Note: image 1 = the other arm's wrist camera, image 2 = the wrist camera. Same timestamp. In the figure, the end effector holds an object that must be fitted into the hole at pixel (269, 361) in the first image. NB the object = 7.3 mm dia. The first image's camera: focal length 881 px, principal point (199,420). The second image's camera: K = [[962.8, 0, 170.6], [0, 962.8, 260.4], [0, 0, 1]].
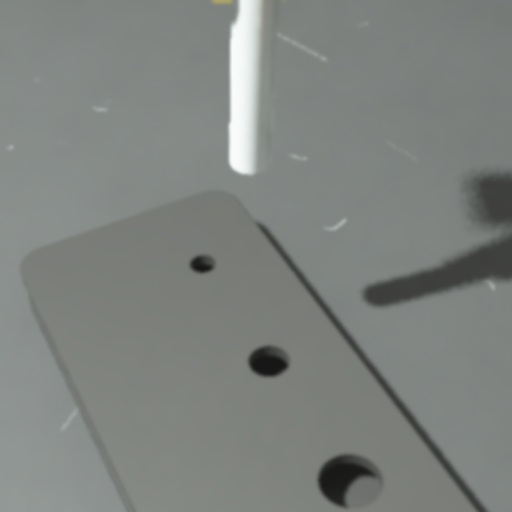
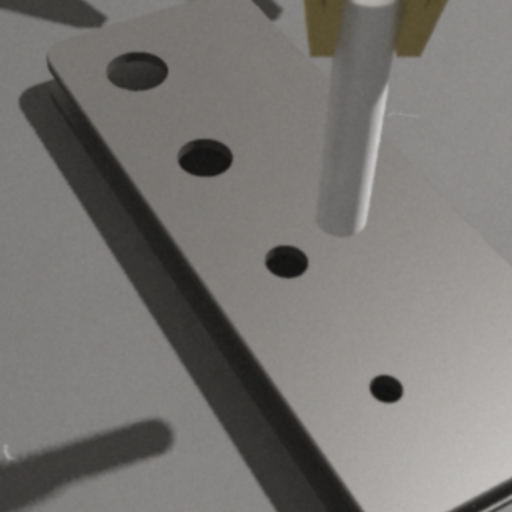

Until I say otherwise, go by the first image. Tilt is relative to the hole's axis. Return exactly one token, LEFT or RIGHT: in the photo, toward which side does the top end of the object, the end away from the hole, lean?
RIGHT
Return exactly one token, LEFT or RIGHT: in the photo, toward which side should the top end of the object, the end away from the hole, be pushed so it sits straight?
LEFT
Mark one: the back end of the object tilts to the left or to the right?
right
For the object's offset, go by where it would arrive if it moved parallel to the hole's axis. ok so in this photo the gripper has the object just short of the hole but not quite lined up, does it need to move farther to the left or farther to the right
farther to the right
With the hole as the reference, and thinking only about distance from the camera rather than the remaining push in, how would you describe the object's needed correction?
Closer to the camera
